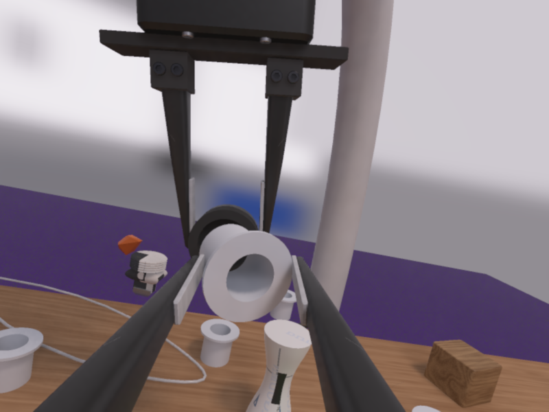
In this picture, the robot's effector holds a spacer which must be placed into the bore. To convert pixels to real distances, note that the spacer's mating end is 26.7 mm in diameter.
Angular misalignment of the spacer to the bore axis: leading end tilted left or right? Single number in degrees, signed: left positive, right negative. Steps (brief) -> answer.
Leading end at [228, 252]
20 mm back along its center line: [243, 268]
If it were straight, that would be at [224, 266]
The difference has a component of 18.6 px right
At about 2.51 px/mm, that's 18.6 / 2.51 = 7.4 mm
Its rear end leans asin(7.4 / 20) = 22° that way, so its leading end points left
So: +22
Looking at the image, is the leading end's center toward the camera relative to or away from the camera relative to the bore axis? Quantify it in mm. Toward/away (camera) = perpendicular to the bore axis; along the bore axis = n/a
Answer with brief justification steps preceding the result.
Leading end at [228, 252], bore at [224, 244]
Gap along the axis ≈ 15.8 mm
Pushed straight in, it lands at [230, 243]
Its miss has a component of 3.1 px toward the camera
Scale that way ≈ 1.92 px/mm
Offset = 3.1 / 1.92 = 1.6 mm
So: Toward, 1.6 mm
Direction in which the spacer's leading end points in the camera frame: [-0.42, -0.20, 0.88]
